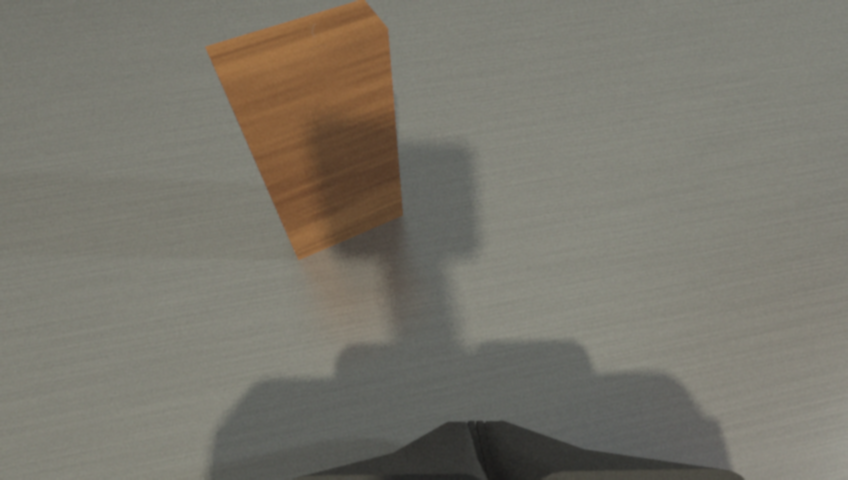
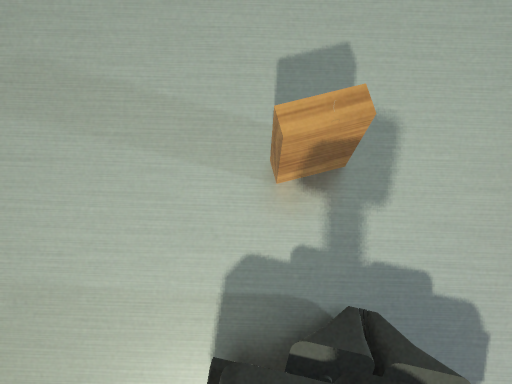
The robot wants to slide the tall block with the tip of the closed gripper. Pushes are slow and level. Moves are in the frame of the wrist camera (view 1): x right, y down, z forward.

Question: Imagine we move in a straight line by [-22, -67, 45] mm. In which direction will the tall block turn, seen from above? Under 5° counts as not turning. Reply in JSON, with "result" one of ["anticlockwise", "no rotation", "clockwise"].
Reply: {"result": "anticlockwise"}
